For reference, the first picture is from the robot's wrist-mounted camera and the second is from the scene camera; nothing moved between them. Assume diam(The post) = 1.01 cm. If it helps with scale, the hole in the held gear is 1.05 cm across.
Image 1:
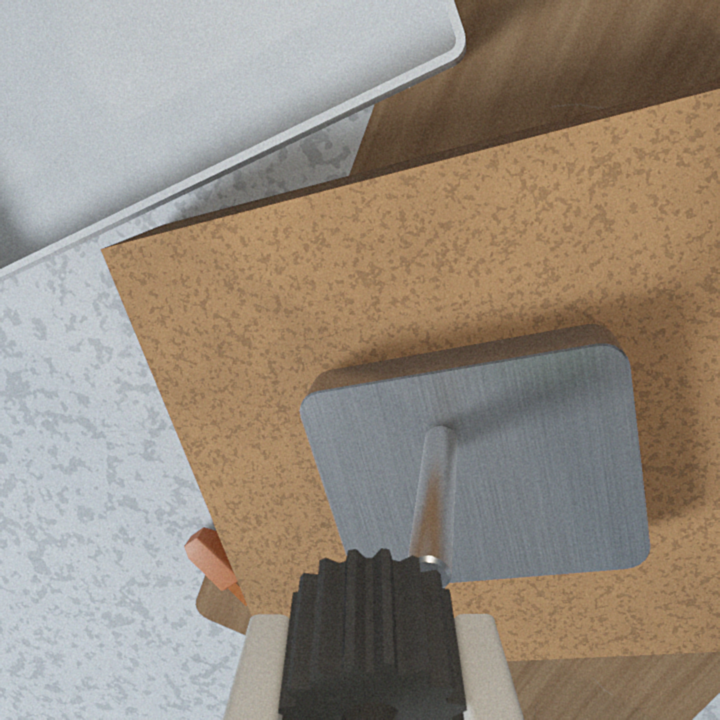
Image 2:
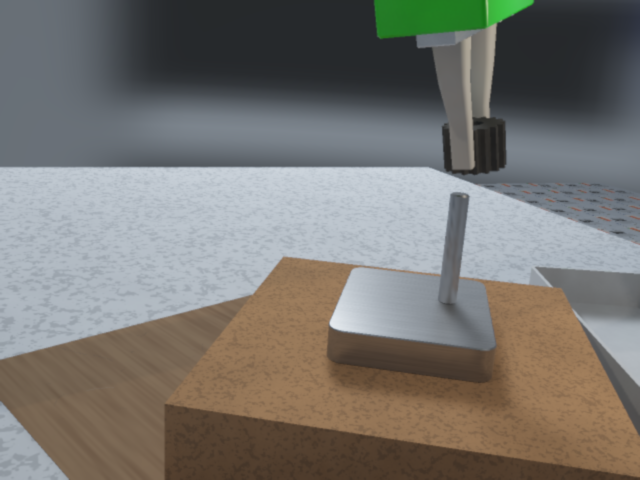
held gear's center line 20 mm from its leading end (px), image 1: (372, 701)
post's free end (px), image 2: (460, 193)
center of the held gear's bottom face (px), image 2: (475, 166)
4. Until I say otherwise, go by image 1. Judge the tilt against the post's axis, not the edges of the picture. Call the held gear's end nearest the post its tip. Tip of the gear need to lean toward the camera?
No
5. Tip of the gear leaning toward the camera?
Yes
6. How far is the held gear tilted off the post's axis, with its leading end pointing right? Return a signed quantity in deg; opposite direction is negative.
-10
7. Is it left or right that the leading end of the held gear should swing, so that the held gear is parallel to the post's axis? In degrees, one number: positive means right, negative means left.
+10
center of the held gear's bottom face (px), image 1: (371, 603)
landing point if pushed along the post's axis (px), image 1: (380, 557)
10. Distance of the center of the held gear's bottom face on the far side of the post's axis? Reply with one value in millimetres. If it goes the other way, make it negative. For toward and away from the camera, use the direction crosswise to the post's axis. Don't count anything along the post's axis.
-3
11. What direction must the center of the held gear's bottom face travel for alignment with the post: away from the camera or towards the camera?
away
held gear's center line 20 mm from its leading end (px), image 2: (473, 129)
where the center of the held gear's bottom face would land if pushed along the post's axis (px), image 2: (471, 191)
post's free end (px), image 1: (428, 576)
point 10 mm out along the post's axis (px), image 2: (462, 174)
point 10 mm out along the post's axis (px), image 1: (425, 611)
